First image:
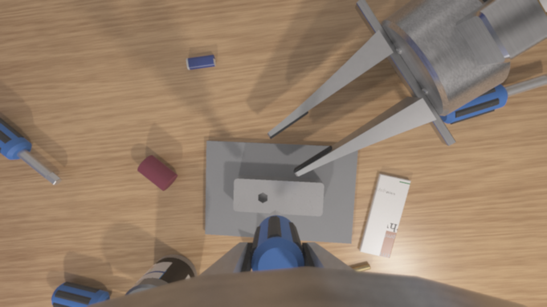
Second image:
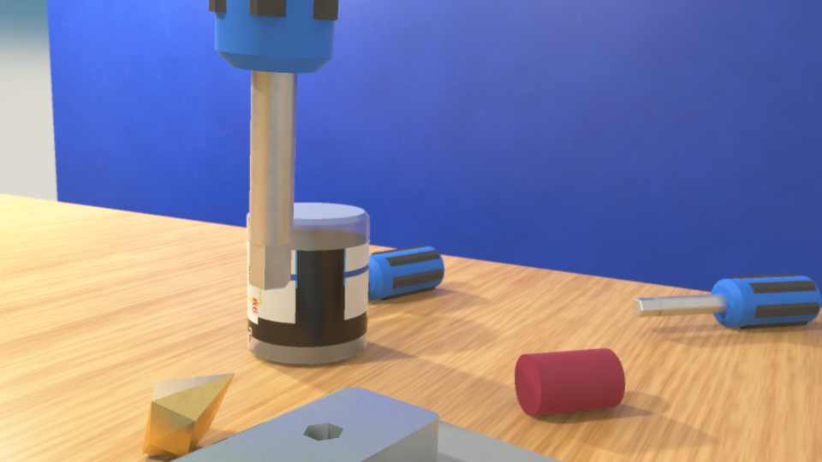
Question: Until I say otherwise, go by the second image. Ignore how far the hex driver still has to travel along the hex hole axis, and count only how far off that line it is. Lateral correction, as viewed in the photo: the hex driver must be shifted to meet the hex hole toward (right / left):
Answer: Right
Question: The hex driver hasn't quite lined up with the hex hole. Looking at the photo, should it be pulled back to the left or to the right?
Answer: It should be pulled back to the right.
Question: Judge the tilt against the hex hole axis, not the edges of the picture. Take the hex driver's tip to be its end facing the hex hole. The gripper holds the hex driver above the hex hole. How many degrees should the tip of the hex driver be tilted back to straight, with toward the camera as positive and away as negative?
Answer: +7°
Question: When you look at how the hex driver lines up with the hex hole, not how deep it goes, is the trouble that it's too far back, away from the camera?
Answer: No
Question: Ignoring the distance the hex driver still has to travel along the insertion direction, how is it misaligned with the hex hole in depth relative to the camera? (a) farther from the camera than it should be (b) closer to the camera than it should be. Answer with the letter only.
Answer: b
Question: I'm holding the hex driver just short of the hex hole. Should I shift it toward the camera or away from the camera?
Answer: I should shift it away from the camera.
